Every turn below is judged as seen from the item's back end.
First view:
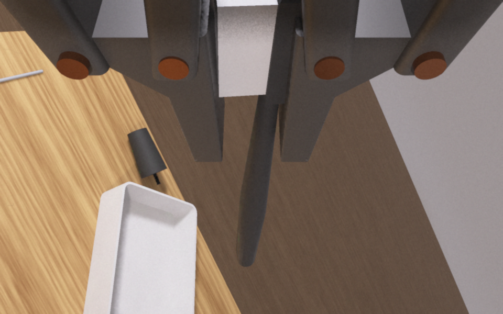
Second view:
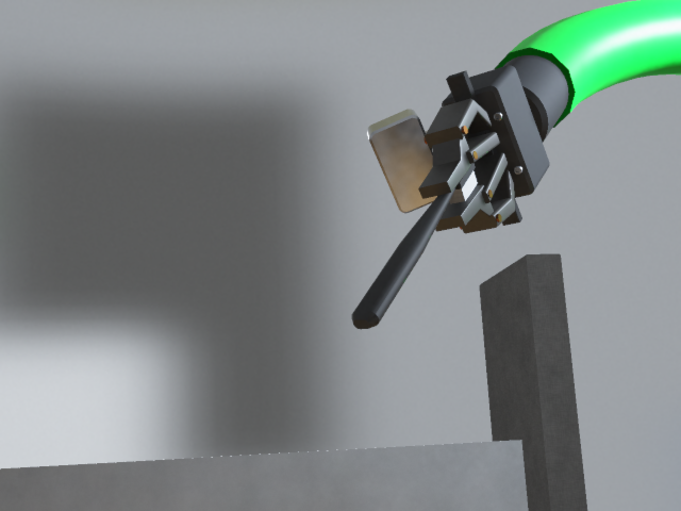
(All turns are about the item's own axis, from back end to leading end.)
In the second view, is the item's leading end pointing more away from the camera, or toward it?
toward
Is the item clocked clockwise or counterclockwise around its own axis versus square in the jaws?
counterclockwise
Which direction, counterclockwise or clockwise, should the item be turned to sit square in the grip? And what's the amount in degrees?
7 degrees clockwise
